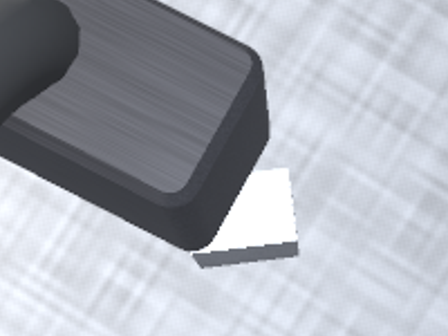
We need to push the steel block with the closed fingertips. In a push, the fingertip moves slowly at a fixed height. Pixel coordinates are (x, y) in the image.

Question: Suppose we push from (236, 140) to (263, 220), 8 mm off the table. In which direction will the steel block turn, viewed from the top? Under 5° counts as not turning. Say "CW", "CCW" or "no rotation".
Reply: CW
